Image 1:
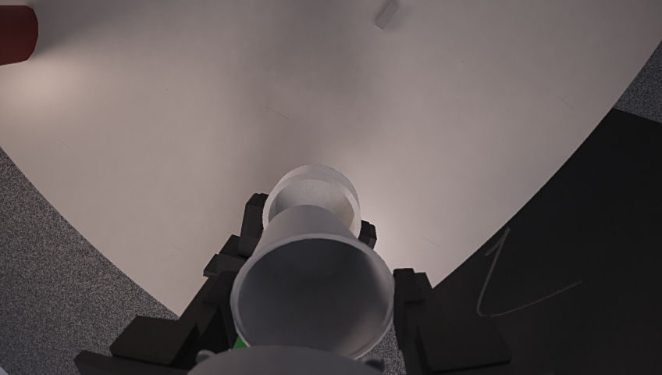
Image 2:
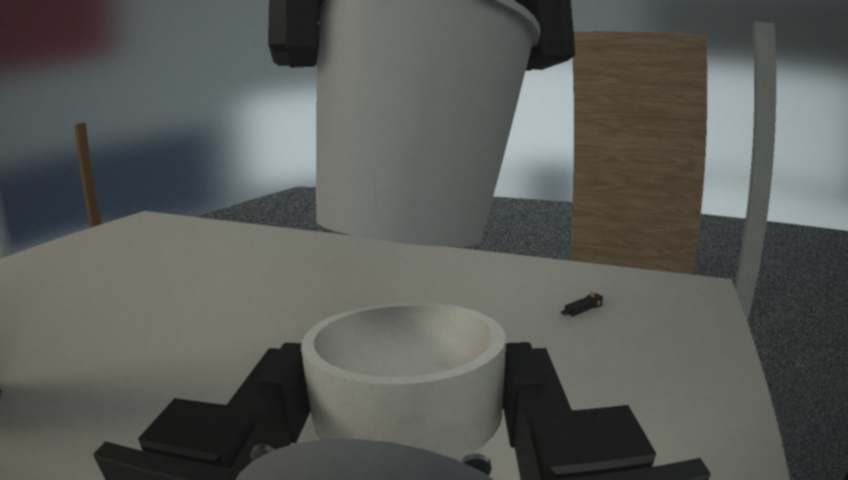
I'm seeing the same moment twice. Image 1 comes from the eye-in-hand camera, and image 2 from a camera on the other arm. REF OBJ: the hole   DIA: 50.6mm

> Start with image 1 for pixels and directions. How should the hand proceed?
Tilt the gripped object's tail end 9° left and 3° farther from the camera, pivoting on its leading end. Then guide it straight in.

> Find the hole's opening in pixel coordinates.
[311, 222]

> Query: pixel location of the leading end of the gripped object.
[305, 246]

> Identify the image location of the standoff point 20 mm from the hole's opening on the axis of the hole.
[307, 235]

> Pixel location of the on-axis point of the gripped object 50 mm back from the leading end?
[313, 301]

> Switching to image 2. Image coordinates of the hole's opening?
[403, 335]

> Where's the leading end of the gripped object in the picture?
[399, 229]

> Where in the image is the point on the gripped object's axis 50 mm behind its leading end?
[423, 43]

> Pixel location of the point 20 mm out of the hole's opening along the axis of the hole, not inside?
[399, 266]

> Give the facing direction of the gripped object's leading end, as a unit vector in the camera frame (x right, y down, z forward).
[-0.13, 0.98, 0.15]

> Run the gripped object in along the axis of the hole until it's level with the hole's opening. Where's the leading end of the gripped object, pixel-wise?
[403, 336]

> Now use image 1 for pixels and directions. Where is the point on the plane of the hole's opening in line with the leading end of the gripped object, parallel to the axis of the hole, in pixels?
[311, 224]

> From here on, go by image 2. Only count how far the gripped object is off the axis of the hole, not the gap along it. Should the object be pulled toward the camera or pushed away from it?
pushed

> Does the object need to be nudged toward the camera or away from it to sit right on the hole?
Away from it
